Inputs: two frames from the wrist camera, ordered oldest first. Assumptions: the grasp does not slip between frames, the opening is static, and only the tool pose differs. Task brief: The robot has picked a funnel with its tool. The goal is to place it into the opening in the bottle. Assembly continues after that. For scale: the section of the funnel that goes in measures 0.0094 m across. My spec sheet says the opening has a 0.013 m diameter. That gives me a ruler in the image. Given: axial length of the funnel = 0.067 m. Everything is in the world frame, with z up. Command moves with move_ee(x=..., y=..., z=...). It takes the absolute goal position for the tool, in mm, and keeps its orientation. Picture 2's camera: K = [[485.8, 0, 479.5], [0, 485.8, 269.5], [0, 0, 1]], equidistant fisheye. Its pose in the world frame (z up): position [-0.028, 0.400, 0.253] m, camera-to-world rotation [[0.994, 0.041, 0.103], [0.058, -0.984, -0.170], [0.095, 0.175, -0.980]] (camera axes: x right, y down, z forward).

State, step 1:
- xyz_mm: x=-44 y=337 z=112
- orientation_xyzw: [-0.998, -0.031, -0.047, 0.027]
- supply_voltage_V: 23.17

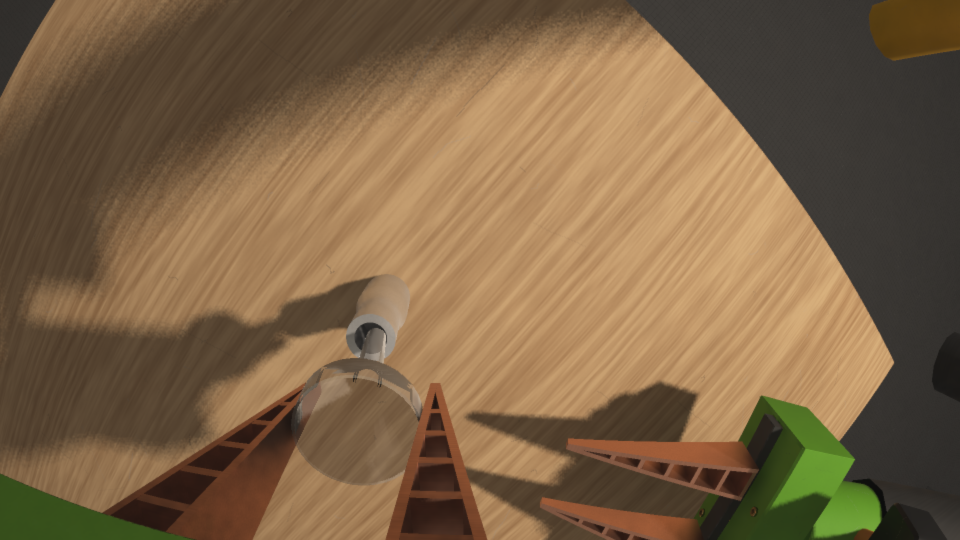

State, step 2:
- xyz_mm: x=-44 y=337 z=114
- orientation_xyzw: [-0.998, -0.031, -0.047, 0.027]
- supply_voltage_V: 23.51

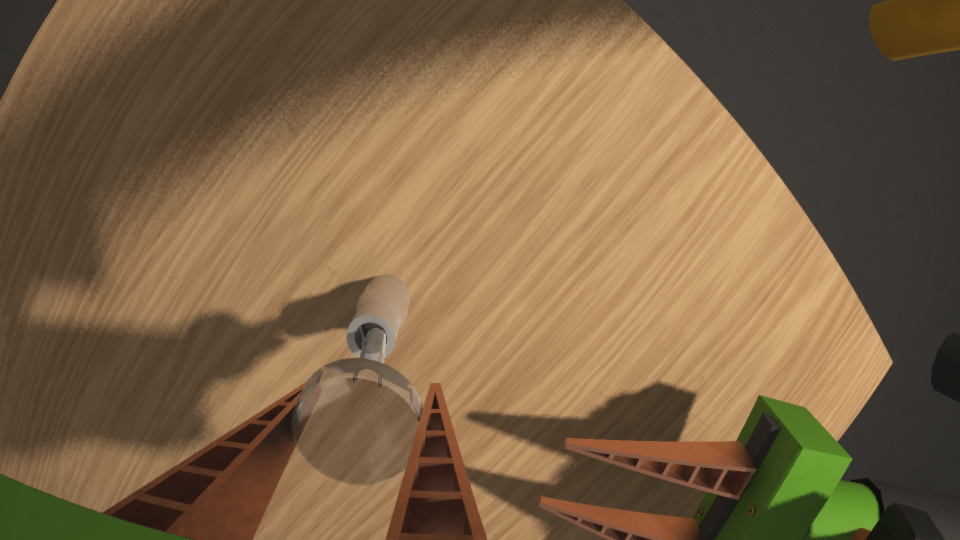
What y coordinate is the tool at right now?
337
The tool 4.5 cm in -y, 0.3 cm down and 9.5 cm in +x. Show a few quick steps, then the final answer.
Now at x=-44 y=337 z=114
Move by x=95 y=-45 z=-3
x: -44 + 95 = 51
y: 337 - 45 = 292
z: 114 - 3 = 111
So: move_ee(x=51, y=292, z=111)
